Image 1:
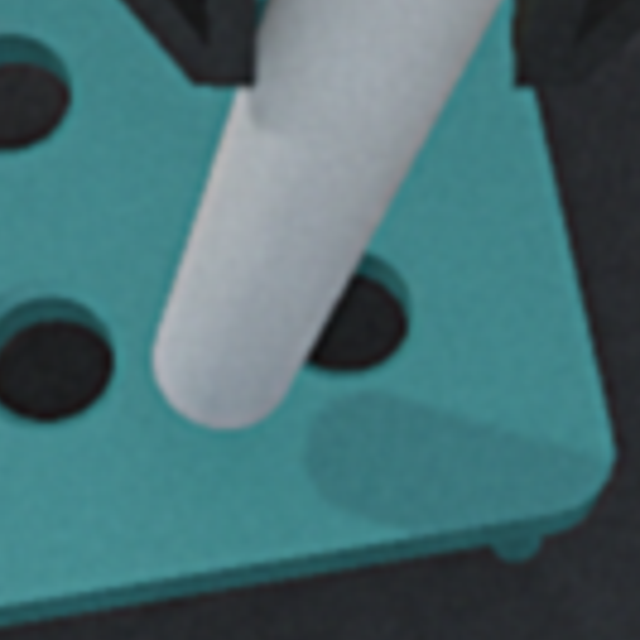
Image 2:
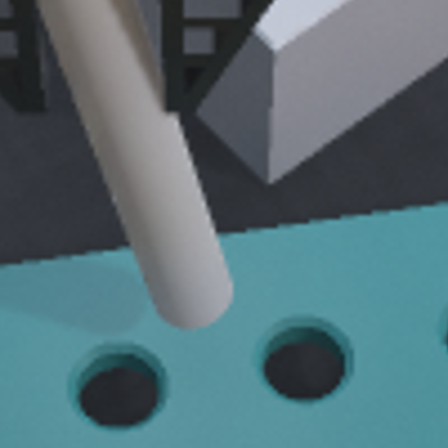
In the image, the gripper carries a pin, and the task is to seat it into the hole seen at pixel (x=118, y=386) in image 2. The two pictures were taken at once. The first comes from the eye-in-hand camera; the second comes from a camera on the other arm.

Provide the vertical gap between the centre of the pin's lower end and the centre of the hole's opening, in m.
0.0086 m

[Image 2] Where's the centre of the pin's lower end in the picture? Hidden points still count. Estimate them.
[193, 296]

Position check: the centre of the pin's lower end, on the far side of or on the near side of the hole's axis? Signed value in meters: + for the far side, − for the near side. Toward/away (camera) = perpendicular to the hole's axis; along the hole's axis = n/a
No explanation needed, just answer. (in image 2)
0.0088

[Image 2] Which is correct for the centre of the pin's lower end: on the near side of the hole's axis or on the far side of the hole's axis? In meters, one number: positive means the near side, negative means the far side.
-0.0088

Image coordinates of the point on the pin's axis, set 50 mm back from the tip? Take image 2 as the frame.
[114, 76]

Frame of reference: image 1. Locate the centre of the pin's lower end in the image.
[221, 365]

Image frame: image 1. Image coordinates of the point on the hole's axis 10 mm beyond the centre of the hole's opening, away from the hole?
[349, 250]

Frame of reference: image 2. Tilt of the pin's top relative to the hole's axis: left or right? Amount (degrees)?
Left, 11°

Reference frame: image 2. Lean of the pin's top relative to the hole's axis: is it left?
Yes

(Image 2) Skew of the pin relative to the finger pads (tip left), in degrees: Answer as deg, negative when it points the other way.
-10

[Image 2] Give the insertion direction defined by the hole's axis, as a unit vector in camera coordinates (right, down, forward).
[0.01, 0.52, 0.85]

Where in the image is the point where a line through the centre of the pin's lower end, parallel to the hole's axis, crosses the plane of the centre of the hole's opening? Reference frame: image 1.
[225, 407]

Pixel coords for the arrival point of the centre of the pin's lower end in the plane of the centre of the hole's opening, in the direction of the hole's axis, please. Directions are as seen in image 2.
[193, 327]

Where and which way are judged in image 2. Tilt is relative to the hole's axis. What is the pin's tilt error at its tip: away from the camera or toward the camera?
The tip is off by 3° toward the camera.

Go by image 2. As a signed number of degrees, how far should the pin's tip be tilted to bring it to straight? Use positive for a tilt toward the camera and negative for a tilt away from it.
-3°

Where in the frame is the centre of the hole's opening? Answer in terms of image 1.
[346, 305]

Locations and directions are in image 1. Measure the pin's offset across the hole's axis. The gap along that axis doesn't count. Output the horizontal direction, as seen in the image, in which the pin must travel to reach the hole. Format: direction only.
right

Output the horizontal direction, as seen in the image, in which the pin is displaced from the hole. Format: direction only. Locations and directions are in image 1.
left

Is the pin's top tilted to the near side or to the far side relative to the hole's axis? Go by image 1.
Near side
